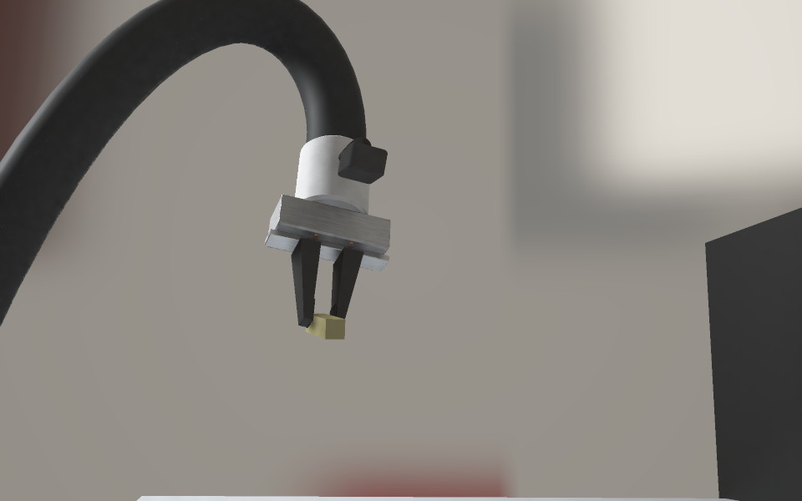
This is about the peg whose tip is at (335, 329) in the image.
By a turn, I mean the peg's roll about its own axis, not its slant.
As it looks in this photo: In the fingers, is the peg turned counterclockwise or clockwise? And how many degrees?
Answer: counterclockwise, 10 degrees
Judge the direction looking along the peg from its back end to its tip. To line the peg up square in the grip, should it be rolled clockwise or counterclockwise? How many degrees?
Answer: counterclockwise, 10 degrees
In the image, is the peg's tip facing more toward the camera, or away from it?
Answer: toward
